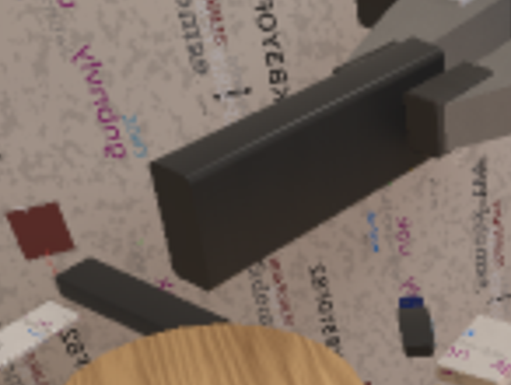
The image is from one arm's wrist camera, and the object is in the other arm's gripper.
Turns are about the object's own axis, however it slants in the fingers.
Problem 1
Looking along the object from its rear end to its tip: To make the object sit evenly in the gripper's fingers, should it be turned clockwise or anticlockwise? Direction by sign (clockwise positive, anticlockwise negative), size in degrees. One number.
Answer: 5
